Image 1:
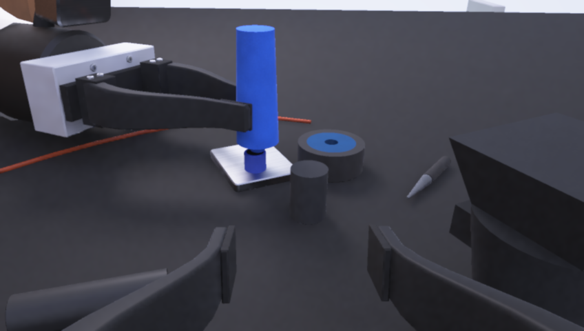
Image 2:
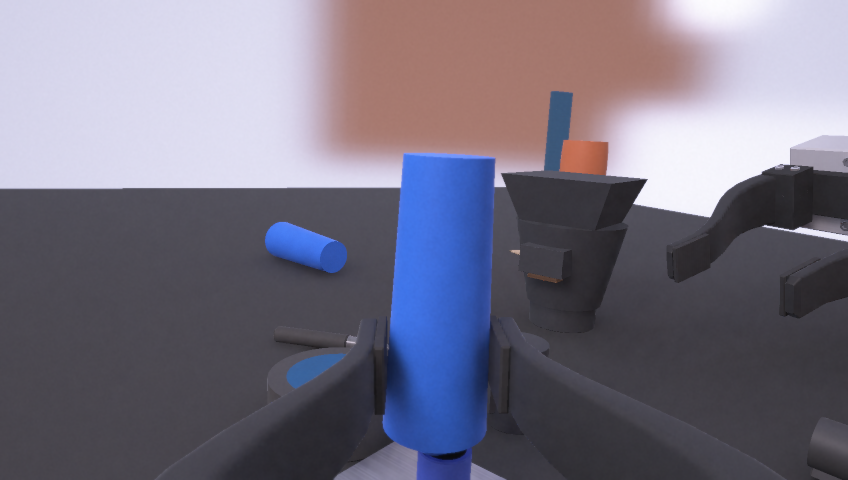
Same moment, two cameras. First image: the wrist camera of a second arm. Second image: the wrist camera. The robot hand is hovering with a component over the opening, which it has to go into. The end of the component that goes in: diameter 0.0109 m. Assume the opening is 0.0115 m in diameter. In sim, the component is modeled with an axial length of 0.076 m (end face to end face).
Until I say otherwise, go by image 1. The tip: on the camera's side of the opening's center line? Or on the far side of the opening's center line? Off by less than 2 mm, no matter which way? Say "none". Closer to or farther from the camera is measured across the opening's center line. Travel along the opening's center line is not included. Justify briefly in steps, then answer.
Image 1: tip at (257, 149), opening at (255, 151)
Image 2: tip at (433, 445), opening at (445, 447)
Let g be the gap along the axis, d the offset away from image 1's camera, and s the offset to the right in image 1
s ≈ 1.9 mm
In image 1 it looks 1.2 mm out along the axis: 0.91 g + 0.42 d = 1.2
In image 2 it looks -3.2 mm across the axis (right is positive): -0.83 d - 0.55 s = -3.2
Solving: g = 0.1 mm, d = 2.6 mm
So: far side
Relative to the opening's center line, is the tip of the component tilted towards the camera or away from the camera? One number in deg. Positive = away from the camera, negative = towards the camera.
0
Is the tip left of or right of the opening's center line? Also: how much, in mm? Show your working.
Tip at (257, 149), opening at (255, 151)
Gap along the axis ≈ 0.2 mm
Pushed straight in, it lands at (257, 149)
Its miss has a component of 2.9 px right
Scale that way ≈ 1.54 px/mm
Offset = 2.9 / 1.54 = 1.9 mm
So: 1.9 mm right
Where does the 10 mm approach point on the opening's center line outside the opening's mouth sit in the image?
(254, 137)
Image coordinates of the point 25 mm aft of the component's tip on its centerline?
(257, 113)
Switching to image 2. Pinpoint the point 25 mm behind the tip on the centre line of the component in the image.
(438, 357)
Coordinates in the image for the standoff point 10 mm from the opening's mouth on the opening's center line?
(447, 412)
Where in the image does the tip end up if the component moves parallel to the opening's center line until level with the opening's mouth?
(433, 446)
